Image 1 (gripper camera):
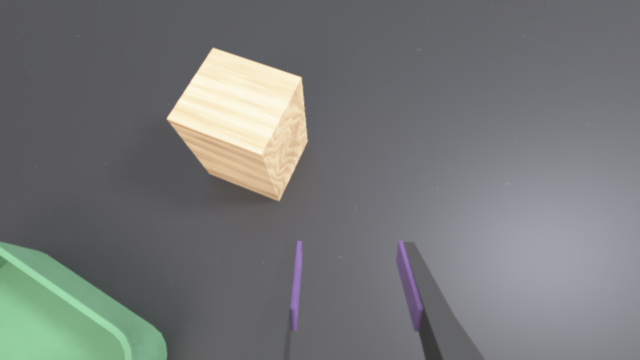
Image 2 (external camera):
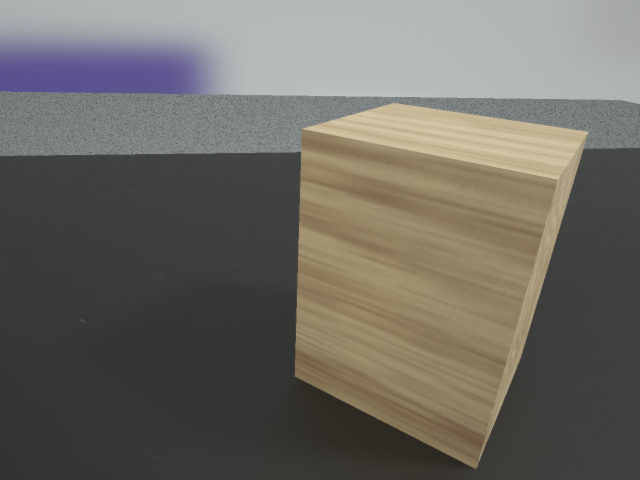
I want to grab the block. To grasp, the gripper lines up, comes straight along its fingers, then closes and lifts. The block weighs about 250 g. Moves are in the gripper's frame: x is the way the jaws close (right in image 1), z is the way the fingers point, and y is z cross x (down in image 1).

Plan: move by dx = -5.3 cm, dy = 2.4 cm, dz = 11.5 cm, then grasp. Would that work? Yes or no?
No
